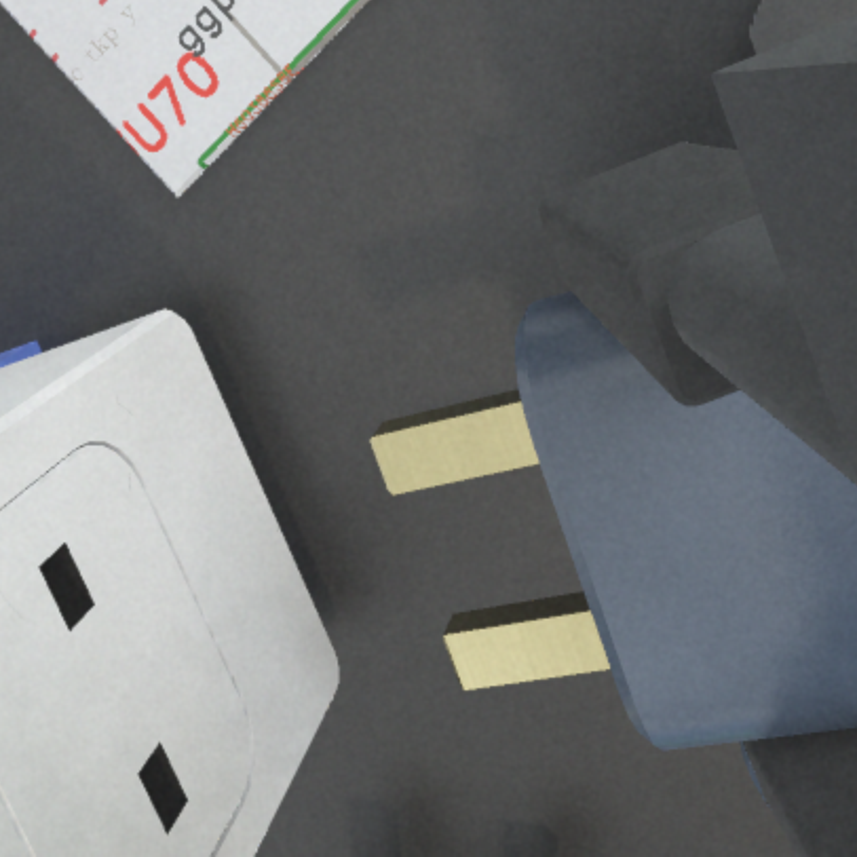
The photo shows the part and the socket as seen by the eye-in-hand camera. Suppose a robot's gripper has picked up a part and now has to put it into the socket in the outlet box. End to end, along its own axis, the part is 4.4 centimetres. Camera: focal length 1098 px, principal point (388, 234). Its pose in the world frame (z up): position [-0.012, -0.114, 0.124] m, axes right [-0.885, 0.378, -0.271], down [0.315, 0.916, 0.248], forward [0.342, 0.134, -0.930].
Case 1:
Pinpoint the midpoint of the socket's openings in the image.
(116, 688)
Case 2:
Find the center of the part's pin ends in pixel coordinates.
(419, 556)
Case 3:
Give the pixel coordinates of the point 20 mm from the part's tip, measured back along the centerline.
(608, 520)
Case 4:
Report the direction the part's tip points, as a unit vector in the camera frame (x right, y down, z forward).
[-0.90, 0.27, 0.33]
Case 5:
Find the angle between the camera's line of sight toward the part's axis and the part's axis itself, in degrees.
68
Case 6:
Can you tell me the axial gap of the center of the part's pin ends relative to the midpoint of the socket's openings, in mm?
26
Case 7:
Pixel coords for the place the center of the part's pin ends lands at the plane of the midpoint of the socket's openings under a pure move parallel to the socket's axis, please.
(211, 606)
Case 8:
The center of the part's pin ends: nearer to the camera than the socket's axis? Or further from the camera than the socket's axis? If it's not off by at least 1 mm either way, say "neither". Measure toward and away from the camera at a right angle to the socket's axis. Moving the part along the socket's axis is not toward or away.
Further
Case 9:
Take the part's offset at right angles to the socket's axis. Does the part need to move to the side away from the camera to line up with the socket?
No
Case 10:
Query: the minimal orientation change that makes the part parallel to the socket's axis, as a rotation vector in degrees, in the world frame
[0, 0, 3]
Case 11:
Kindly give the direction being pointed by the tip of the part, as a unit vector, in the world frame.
[1.00, -0.04, 0.00]
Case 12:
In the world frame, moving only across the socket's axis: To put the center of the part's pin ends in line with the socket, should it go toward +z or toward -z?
+z
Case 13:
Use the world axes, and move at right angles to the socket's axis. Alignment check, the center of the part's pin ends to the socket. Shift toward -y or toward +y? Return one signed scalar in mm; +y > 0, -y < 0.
-3
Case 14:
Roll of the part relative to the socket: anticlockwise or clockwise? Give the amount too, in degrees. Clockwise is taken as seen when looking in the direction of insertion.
1° clockwise
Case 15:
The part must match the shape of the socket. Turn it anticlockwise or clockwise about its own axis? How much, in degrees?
1° anticlockwise
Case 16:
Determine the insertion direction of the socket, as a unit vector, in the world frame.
[1.00, 0.00, 0.00]
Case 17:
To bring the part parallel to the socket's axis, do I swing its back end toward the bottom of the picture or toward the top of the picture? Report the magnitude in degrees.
2° up
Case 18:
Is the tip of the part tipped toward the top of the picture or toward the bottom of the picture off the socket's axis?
Up
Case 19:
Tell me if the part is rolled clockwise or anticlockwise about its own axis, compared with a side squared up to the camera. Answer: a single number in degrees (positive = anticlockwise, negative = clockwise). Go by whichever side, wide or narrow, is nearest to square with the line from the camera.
25
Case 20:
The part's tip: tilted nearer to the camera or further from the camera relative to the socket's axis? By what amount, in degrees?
1° nearer
